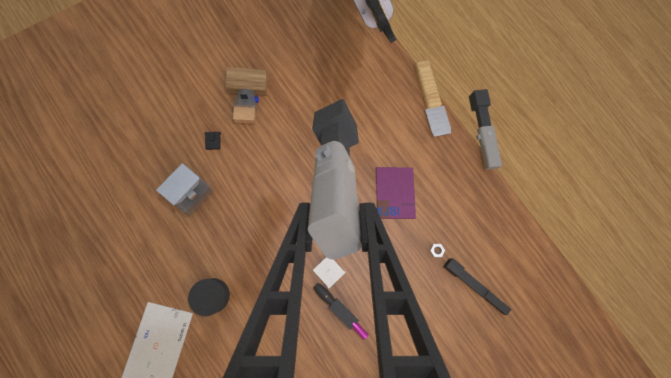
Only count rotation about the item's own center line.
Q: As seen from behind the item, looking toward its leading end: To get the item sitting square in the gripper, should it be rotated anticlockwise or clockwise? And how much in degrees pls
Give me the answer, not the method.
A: 26° clockwise
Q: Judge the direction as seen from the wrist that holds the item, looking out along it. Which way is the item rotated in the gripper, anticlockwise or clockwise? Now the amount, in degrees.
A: 26° anticlockwise
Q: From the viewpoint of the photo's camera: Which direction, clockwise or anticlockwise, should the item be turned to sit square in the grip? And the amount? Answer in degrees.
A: 26° clockwise
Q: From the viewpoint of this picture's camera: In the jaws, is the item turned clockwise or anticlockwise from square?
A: anticlockwise
